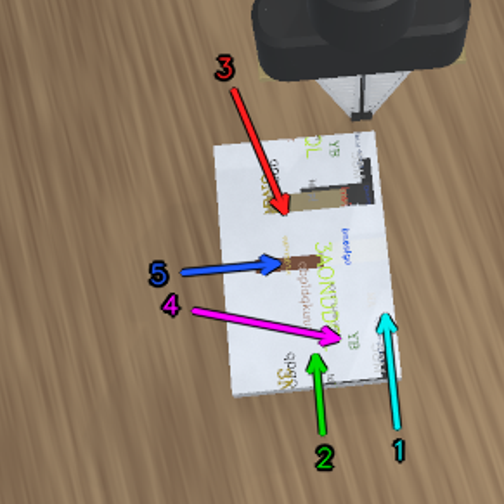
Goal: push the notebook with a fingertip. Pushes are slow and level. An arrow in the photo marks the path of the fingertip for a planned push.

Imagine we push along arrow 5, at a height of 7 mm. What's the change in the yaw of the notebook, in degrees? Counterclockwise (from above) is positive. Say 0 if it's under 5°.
0
